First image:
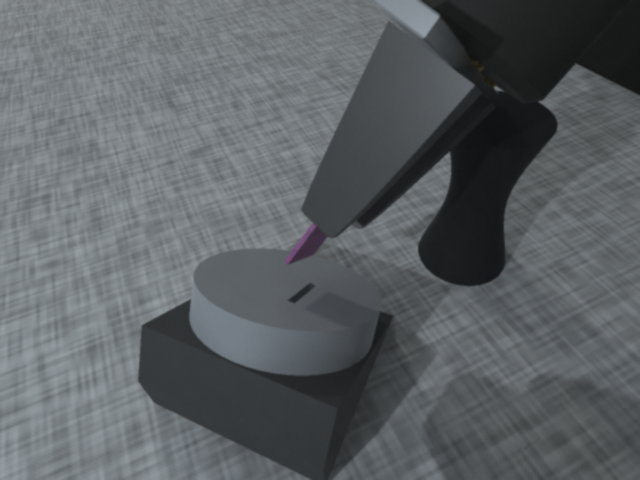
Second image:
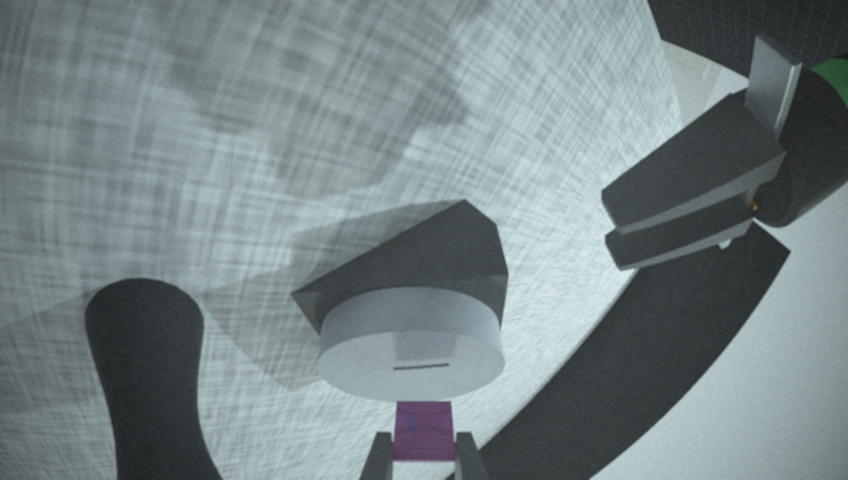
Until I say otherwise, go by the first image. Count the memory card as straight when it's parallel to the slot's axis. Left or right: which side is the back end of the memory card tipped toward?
Right
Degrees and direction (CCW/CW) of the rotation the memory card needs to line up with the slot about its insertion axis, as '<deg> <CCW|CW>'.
6.5 CCW
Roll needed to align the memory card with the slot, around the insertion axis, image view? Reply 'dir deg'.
ccw 6.5
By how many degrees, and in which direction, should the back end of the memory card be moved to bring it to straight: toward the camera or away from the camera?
9.9°, away from the camera
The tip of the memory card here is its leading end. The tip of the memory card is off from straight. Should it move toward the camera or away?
toward
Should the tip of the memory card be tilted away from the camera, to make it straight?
No
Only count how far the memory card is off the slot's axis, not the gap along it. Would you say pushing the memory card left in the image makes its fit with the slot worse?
Yes
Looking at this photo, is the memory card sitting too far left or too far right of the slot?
It's sitting too far left.
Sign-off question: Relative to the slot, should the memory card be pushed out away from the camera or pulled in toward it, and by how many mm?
In toward the camera, 1.4 mm
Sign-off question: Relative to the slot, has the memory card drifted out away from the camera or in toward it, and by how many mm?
Out away from the camera, 1.4 mm
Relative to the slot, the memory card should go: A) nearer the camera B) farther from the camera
A
